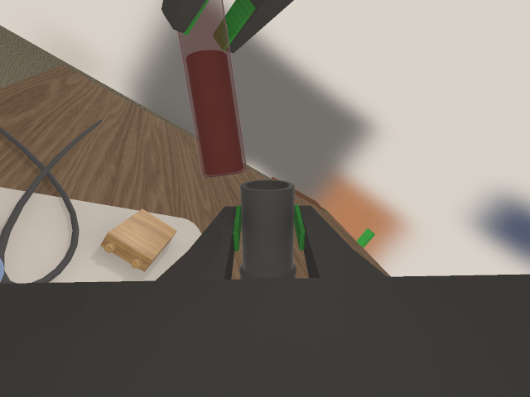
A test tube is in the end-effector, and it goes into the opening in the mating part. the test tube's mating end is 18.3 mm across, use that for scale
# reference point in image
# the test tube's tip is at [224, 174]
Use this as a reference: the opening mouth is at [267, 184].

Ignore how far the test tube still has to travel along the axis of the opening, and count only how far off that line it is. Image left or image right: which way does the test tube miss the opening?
Image left

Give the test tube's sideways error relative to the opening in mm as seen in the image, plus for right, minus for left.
-17.4 mm

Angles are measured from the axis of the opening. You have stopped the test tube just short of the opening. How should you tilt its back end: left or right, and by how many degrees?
Right, 6.8°

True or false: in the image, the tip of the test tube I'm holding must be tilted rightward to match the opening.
False

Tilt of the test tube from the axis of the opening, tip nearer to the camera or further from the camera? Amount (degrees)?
6.7° nearer
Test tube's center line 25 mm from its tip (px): [215, 111]
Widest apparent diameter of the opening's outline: 45 px
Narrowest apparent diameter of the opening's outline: 9 px
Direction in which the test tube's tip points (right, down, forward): [0.13, 0.98, 0.14]
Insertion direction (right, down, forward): [0.01, 0.97, 0.24]
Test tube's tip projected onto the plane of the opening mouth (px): [225, 187]
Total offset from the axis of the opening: 17.6 mm
